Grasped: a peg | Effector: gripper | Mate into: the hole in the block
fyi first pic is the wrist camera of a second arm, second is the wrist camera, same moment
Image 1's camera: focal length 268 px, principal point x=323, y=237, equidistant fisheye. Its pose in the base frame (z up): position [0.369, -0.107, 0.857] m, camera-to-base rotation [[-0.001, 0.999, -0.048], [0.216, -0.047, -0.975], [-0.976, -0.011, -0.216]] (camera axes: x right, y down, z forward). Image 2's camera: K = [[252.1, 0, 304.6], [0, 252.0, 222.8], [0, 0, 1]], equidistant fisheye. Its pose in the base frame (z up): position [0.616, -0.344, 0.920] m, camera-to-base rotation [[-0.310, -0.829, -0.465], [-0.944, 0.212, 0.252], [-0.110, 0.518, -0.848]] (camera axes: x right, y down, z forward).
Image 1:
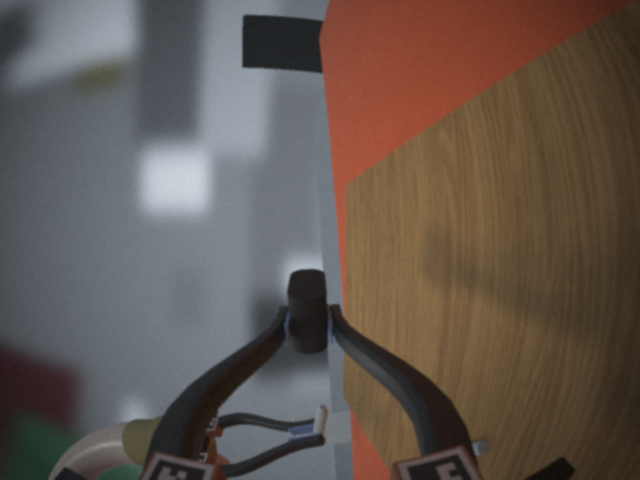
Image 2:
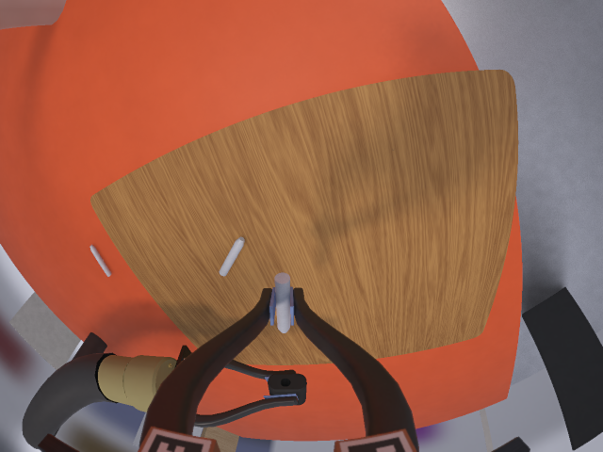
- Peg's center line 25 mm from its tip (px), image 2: x=283, y=309
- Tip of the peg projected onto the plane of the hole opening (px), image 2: x=286, y=377

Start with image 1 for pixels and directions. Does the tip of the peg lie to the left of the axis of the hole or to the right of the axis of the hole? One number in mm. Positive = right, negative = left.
6

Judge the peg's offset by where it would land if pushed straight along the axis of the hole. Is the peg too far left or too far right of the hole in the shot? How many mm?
Right, 6 mm
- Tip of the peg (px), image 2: x=283, y=330
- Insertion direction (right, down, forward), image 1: [-0.03, -0.96, -0.29]
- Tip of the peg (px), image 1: x=323, y=407
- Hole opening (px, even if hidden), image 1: x=309, y=337
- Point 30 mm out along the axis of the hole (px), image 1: x=312, y=374

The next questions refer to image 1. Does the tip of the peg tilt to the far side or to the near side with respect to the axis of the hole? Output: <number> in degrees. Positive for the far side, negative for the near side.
-1
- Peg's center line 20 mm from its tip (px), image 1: x=320, y=421

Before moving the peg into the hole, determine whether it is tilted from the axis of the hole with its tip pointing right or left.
Right

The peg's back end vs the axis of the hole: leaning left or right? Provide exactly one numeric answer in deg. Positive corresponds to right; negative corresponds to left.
-7
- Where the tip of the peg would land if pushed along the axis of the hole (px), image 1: x=319, y=336

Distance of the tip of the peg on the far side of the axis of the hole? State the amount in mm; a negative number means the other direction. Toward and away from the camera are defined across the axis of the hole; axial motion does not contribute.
1
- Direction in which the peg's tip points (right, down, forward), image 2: [-0.04, 0.84, 0.54]
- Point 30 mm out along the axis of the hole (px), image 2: x=284, y=365
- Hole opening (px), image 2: x=285, y=382

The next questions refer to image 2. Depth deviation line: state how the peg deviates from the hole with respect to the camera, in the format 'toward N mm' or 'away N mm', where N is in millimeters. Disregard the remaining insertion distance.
away 6 mm

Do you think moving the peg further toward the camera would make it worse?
No
